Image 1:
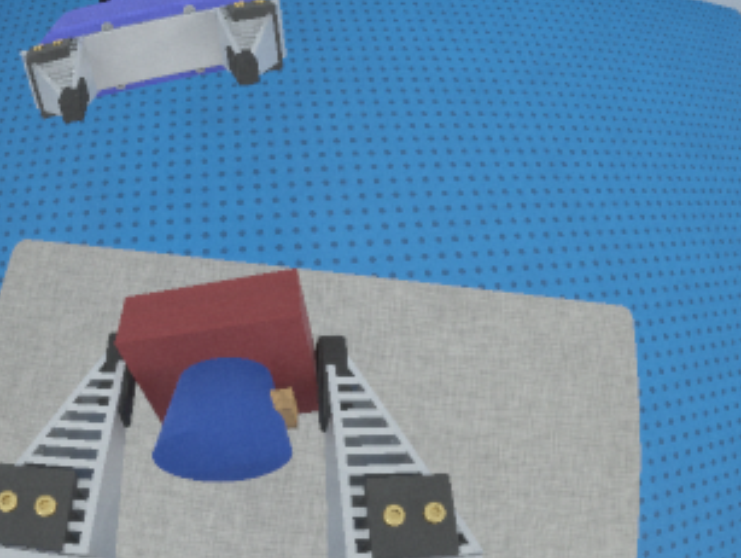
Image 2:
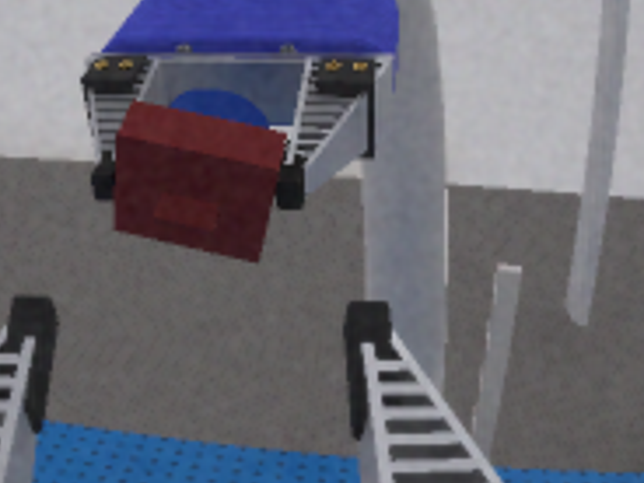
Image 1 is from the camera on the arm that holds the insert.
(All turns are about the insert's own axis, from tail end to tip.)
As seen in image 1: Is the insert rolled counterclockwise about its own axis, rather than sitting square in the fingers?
yes

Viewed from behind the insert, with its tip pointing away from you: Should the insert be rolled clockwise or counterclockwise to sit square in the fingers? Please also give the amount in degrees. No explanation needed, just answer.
clockwise, 13.6°

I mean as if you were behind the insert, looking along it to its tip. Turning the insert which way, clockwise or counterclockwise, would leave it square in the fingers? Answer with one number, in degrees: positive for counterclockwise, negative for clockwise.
-13.6

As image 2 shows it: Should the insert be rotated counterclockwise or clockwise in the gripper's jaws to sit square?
counterclockwise
